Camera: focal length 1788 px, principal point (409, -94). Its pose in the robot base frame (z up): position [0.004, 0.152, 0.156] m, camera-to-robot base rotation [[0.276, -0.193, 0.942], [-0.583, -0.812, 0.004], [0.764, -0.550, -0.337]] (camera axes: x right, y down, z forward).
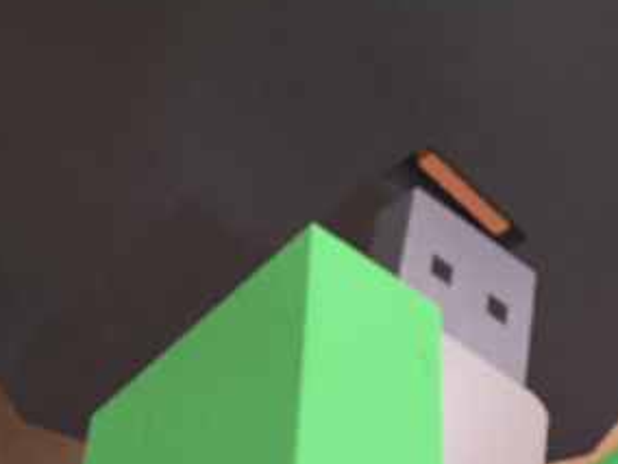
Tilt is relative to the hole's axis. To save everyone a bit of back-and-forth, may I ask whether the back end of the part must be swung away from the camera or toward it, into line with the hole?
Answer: Toward
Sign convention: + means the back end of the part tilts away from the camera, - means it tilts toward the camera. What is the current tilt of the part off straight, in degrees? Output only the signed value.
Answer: +6
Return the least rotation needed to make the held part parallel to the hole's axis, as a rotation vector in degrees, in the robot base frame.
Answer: [-4, 9, 1]
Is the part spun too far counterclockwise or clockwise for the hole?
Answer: Counterclockwise
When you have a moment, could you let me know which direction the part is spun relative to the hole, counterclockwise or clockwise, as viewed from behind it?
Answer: Counterclockwise
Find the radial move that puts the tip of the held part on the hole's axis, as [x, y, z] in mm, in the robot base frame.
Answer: [1.4, -2.9, -2.5]
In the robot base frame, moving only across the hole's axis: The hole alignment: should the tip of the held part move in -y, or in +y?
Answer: -y
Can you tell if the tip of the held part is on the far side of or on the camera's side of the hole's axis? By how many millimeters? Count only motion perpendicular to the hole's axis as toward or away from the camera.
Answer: Camera's side, 4 mm
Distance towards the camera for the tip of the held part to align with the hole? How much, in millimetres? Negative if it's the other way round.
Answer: -4
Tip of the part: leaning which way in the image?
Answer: Right
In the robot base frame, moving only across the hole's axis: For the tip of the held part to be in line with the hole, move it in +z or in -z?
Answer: -z
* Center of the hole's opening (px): (455, 207)
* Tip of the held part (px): (457, 242)
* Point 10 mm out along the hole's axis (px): (458, 298)
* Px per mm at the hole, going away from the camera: 9.8
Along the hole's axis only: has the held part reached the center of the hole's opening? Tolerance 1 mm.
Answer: No
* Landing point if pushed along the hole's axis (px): (454, 167)
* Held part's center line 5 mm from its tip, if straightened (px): (459, 291)
